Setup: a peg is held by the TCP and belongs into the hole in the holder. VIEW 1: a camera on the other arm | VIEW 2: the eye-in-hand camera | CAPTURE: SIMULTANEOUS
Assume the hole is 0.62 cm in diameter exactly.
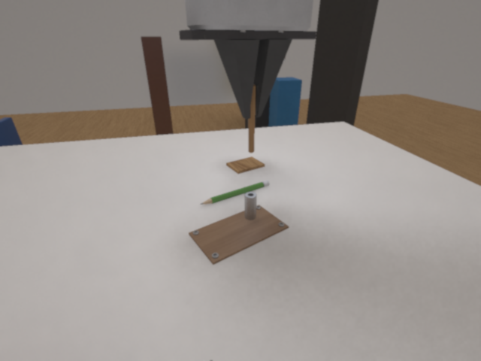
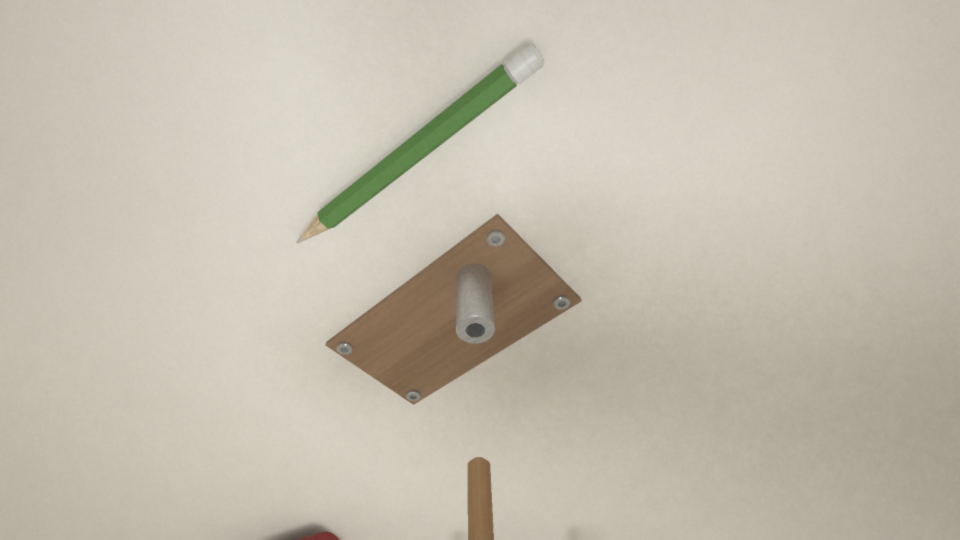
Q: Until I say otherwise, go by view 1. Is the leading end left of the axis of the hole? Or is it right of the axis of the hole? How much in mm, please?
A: 0.2 mm left
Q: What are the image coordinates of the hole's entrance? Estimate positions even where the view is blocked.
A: (250, 194)
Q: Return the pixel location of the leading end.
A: (251, 152)
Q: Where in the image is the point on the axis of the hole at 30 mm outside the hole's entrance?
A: (251, 167)
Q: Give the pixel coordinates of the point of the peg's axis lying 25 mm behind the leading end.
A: (251, 126)
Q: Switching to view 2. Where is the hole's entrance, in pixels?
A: (475, 330)
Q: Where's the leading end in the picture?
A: (478, 461)
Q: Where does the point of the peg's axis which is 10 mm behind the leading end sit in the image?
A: (479, 500)
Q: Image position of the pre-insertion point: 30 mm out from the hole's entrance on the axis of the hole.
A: (477, 407)
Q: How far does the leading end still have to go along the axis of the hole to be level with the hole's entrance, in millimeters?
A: 46.0 mm
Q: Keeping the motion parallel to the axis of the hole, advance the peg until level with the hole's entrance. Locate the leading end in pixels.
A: (474, 330)
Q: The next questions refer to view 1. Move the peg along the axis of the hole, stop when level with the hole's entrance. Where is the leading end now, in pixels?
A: (250, 194)
